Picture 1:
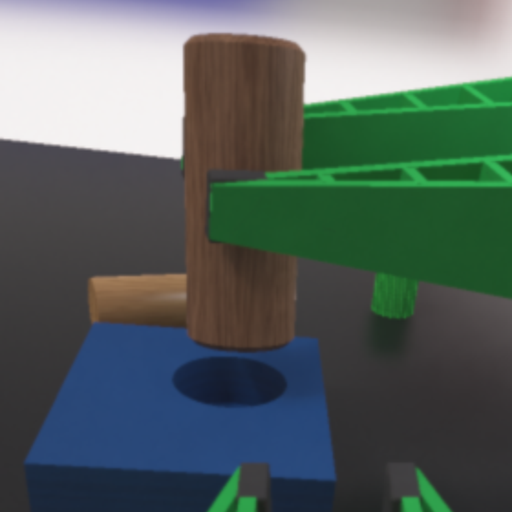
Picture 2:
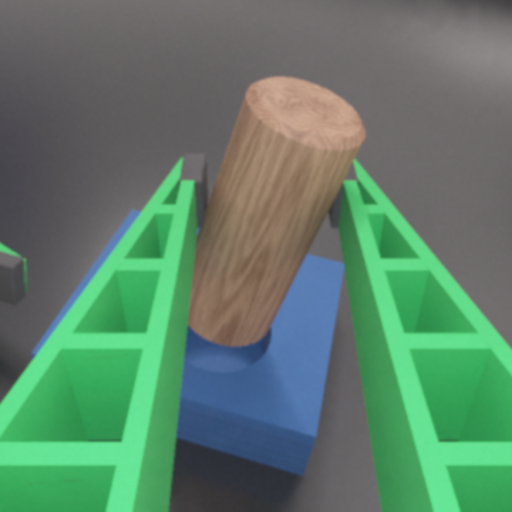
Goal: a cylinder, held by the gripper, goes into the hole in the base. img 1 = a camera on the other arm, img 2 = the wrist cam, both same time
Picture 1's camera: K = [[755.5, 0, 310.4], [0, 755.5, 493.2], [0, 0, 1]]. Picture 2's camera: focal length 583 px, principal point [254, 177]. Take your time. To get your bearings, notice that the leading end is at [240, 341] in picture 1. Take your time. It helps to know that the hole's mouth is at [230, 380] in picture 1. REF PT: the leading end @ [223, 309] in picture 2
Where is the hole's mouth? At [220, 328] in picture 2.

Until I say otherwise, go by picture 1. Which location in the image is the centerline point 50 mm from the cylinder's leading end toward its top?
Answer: [243, 159]
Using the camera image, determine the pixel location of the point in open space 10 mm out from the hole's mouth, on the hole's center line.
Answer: [231, 350]
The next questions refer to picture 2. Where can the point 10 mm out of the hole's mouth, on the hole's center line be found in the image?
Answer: [223, 308]
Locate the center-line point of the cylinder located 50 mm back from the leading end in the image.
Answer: [273, 190]
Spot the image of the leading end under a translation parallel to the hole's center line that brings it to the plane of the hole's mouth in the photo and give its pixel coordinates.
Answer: [220, 335]
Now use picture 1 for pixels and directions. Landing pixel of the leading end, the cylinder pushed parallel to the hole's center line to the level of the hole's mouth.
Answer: [239, 379]
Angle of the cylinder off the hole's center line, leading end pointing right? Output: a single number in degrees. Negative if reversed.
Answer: 2
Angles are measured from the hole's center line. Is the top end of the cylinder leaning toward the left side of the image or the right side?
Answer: Left side
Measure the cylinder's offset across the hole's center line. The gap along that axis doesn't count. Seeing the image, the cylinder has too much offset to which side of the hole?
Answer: The right
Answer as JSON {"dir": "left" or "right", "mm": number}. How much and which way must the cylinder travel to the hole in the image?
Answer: {"dir": "left", "mm": 2.7}
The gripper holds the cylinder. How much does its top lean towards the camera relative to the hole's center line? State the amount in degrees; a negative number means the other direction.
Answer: -10
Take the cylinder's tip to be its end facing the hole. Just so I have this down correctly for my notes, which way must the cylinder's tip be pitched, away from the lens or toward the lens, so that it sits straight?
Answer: Away
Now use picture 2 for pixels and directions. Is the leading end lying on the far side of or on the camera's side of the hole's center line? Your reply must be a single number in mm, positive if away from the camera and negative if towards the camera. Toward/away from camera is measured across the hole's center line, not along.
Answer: -2.8
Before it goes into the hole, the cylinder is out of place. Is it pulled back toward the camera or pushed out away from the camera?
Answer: Pulled back
